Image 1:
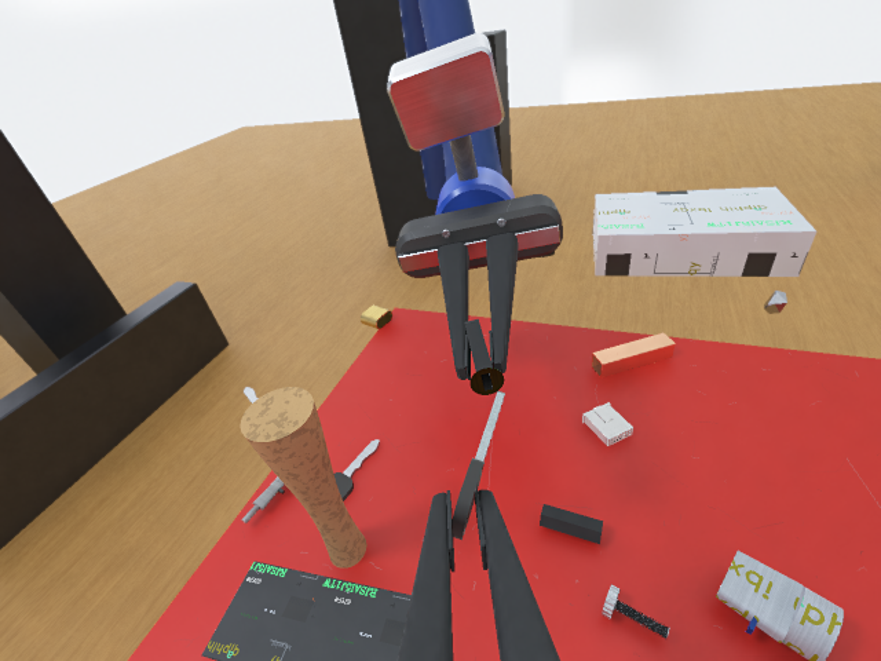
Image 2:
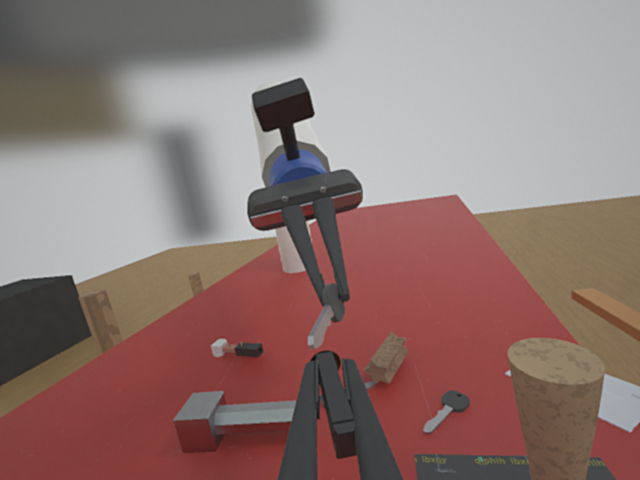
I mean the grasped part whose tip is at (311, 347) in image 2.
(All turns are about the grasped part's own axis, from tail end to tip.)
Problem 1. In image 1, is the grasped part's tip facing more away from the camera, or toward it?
away
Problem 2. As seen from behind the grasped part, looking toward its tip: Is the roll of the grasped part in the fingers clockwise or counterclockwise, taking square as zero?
clockwise
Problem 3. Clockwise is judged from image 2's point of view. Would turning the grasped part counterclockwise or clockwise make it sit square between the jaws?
clockwise
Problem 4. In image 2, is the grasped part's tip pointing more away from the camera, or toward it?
toward
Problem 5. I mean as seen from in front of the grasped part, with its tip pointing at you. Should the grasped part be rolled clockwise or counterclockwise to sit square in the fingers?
clockwise
